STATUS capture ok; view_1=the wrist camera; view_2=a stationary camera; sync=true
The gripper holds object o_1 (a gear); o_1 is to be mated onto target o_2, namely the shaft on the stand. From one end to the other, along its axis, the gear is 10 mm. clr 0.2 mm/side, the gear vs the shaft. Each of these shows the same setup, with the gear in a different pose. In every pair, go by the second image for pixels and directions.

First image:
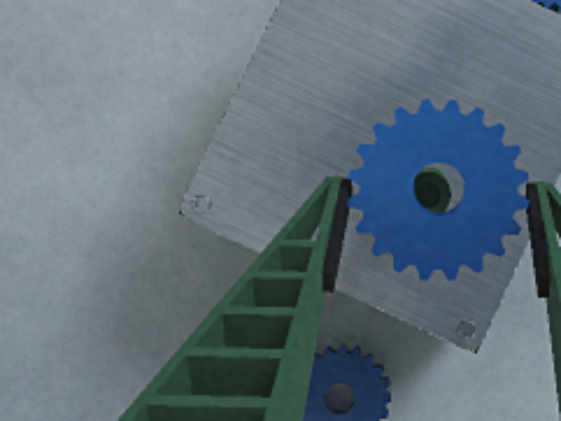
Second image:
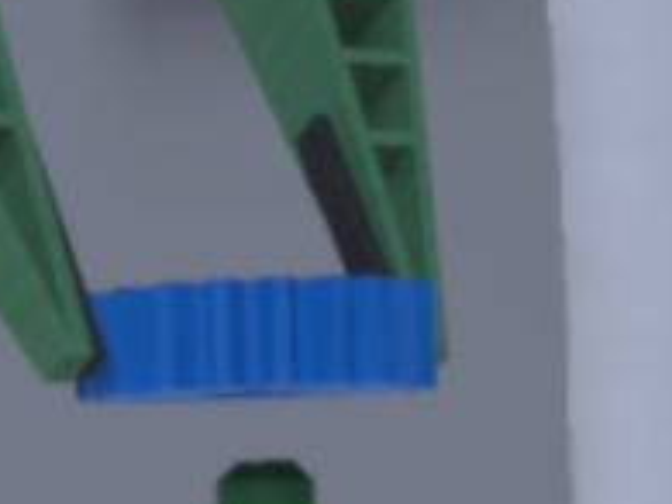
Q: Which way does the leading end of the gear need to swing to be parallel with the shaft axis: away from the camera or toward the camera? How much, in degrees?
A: away, 0.4°
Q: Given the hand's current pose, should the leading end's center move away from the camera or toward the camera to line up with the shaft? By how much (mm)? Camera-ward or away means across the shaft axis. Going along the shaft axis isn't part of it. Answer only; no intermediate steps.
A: away, 2.8 mm
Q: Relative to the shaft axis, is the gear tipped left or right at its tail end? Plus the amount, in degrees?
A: right, 0.1°
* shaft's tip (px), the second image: (264, 460)

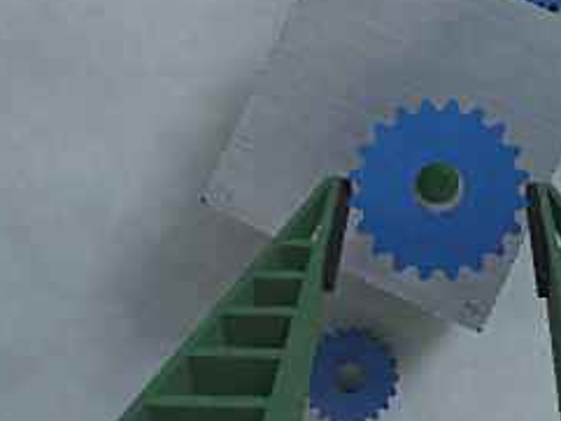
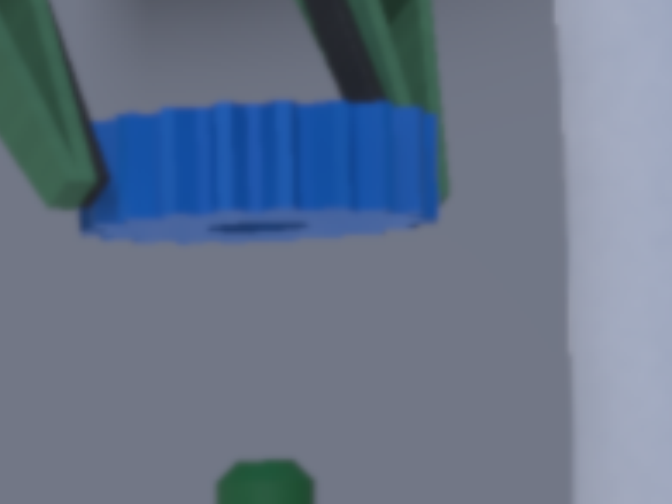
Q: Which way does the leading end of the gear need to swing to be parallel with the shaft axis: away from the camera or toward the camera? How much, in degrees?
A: toward, 0.2°
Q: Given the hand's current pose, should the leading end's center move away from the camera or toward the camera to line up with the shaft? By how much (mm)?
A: away, 0.1 mm
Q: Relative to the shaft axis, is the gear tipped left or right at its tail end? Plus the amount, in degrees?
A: right, 0.4°
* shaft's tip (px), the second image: (264, 460)

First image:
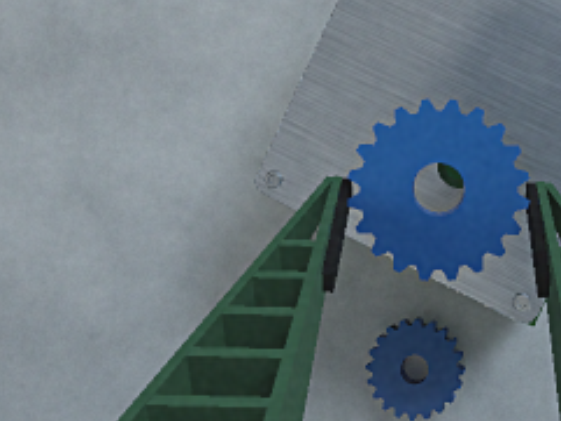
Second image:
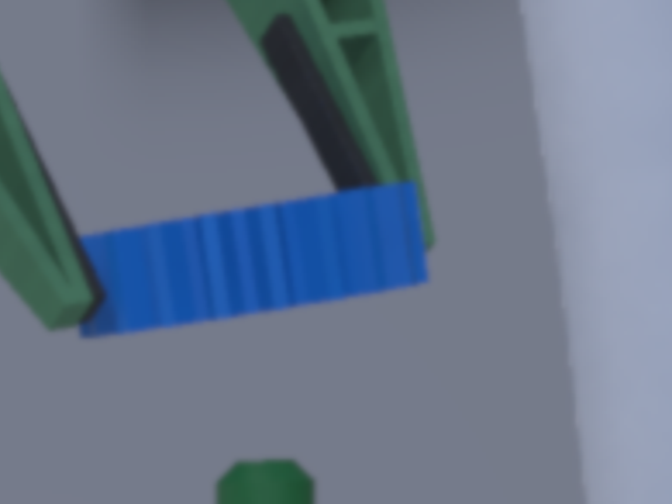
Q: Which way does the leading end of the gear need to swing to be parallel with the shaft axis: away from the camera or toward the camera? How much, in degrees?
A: toward, 5.1°
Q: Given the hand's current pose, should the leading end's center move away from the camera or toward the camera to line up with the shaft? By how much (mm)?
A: toward, 4.2 mm
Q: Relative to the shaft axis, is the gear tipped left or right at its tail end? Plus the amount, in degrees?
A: left, 6.8°
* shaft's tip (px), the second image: (264, 460)

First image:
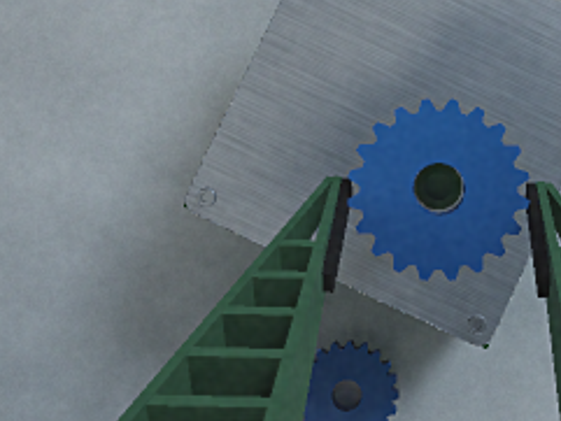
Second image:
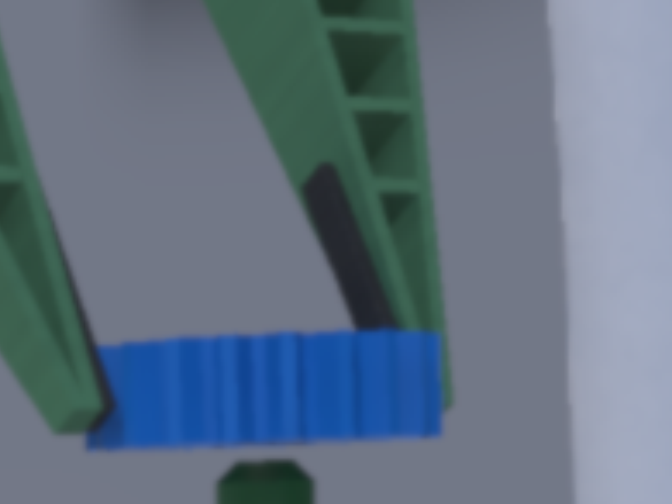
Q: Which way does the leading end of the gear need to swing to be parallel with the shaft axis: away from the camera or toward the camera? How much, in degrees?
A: toward, 0.1°
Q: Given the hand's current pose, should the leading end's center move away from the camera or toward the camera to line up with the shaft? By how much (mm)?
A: 0.0 mm
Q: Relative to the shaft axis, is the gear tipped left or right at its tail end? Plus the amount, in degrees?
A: left, 0.1°
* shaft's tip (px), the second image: (264, 460)

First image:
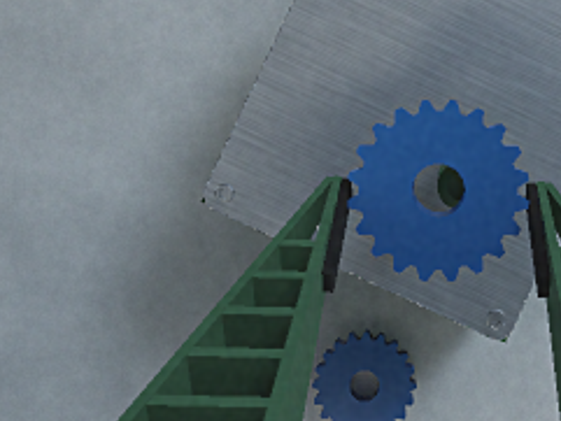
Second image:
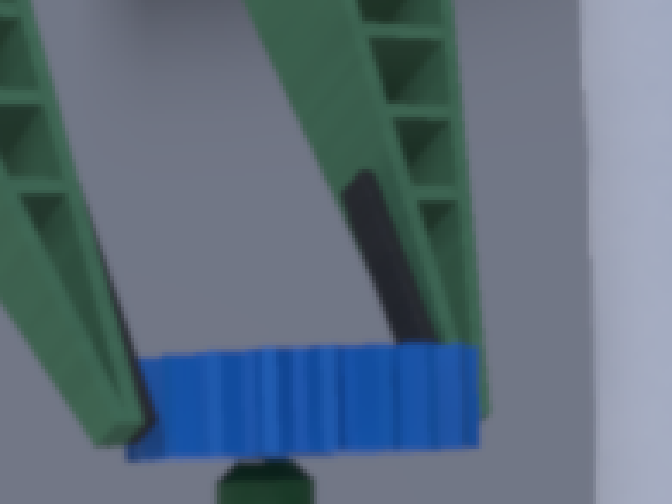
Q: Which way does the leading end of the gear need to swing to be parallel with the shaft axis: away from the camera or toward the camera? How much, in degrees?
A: 0.0°
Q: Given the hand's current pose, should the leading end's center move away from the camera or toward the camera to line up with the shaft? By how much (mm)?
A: toward, 2.5 mm
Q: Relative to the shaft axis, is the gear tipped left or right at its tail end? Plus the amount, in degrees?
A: 0.0°
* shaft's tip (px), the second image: (264, 460)
